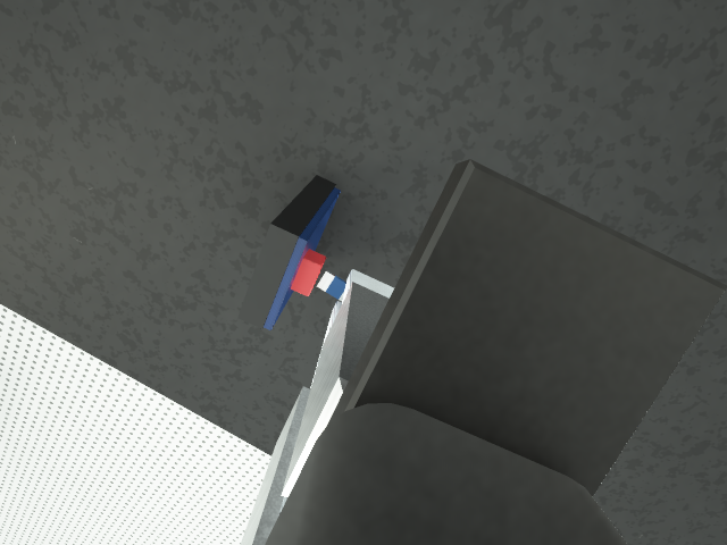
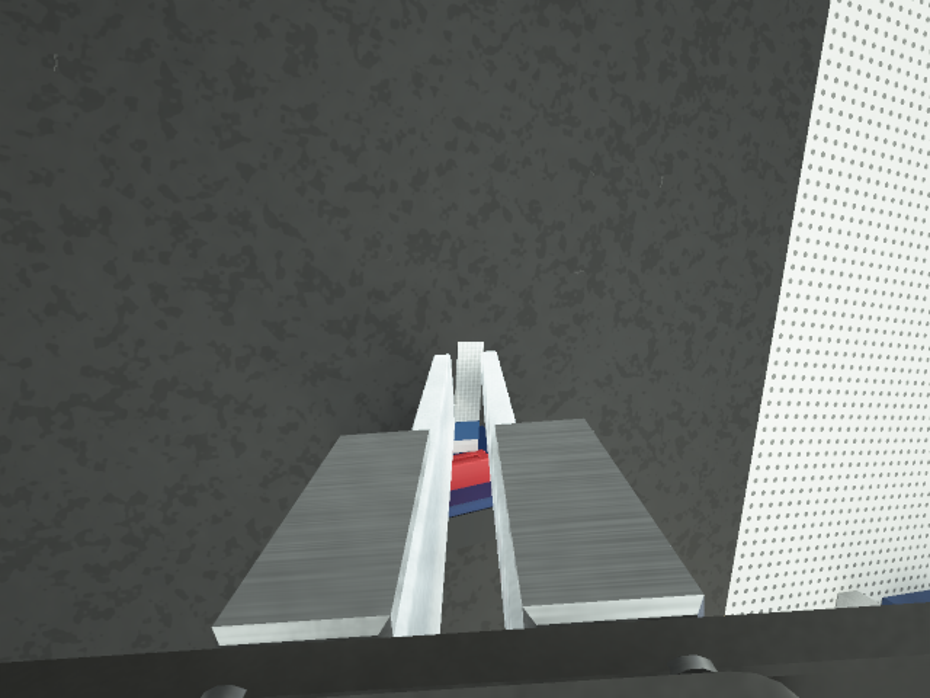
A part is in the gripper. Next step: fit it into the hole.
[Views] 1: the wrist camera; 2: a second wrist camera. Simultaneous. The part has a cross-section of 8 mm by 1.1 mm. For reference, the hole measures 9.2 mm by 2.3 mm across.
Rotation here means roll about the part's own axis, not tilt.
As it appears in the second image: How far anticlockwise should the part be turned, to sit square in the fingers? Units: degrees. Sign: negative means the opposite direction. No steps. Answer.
-17
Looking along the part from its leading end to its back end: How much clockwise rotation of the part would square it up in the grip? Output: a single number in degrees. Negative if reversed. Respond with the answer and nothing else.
-17
